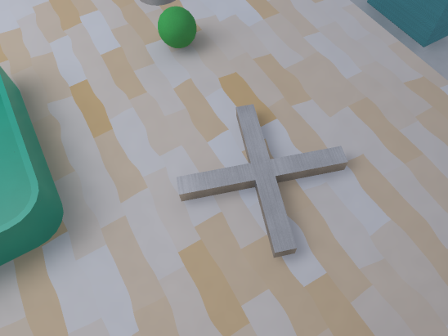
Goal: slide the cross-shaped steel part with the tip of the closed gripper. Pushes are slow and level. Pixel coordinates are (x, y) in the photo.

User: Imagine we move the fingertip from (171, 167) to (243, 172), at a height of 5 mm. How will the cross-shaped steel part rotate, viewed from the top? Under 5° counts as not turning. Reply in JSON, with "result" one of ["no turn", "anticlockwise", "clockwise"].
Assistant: {"result": "anticlockwise"}
